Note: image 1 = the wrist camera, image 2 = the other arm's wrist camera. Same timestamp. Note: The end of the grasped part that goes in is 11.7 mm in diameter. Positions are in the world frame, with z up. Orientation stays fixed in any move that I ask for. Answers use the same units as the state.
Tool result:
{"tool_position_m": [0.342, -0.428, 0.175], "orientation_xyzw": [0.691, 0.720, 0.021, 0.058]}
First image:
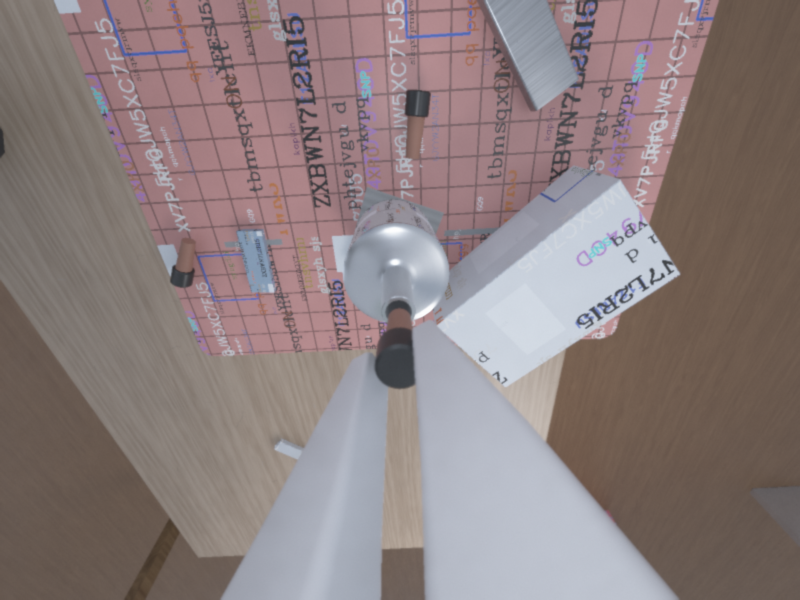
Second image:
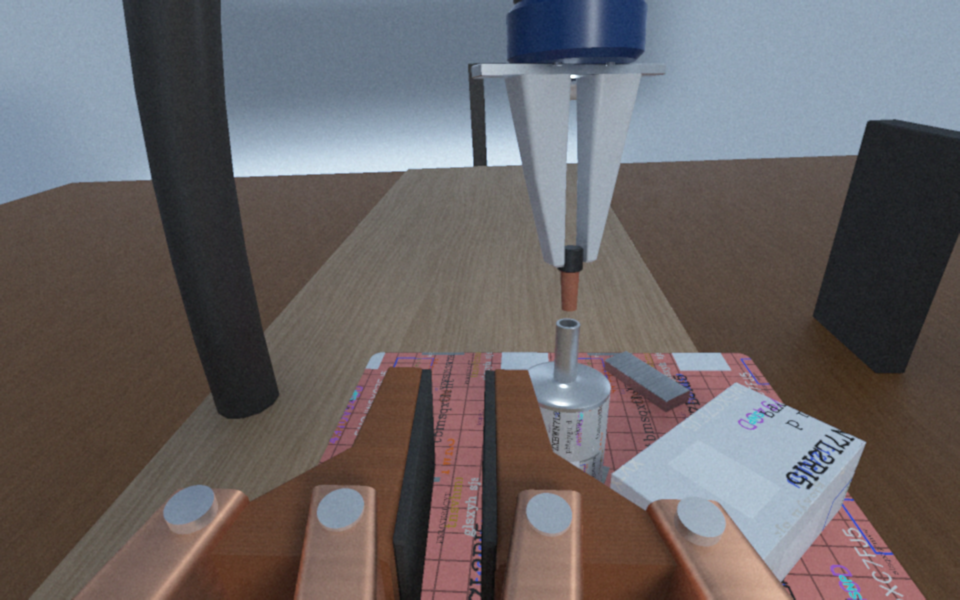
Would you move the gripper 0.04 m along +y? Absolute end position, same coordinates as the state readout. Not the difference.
[0.342, -0.388, 0.175]
